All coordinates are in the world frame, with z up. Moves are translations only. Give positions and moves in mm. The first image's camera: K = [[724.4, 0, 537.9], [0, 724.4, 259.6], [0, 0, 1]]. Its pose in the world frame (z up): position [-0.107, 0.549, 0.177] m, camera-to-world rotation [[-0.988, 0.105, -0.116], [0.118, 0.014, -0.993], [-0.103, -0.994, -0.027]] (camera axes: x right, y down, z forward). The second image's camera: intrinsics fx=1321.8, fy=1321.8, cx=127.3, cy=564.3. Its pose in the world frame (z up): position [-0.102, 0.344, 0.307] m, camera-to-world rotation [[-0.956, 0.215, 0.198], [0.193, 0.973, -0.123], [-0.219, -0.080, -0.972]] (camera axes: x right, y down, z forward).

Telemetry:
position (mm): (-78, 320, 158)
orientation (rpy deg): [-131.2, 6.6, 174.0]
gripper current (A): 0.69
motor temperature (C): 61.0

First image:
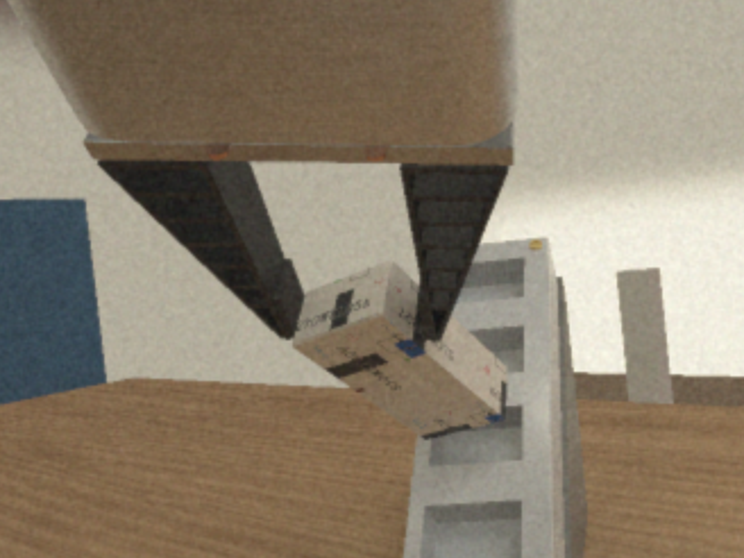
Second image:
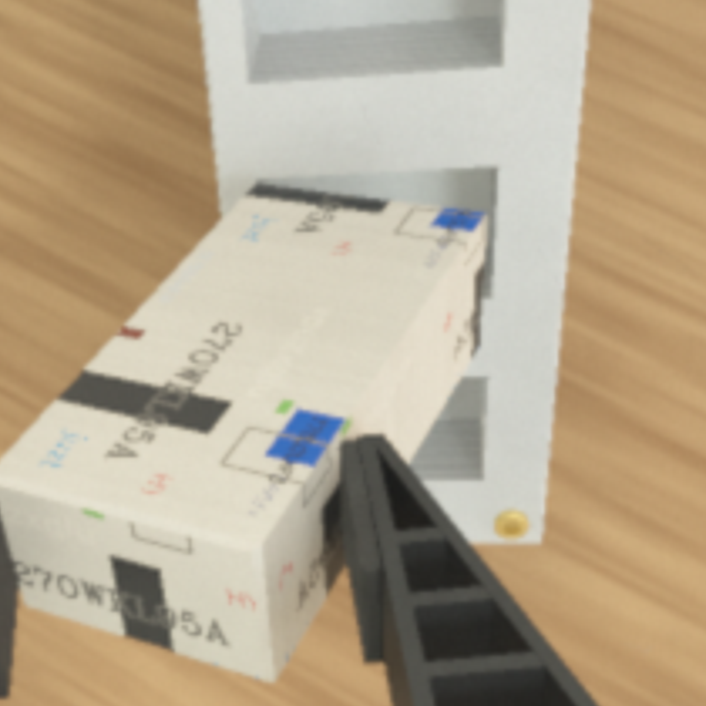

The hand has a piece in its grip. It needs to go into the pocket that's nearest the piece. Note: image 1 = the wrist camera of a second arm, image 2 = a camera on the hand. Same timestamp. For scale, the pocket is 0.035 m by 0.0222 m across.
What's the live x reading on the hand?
-78 mm

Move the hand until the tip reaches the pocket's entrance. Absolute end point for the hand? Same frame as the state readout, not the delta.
(-80, 313, 145)
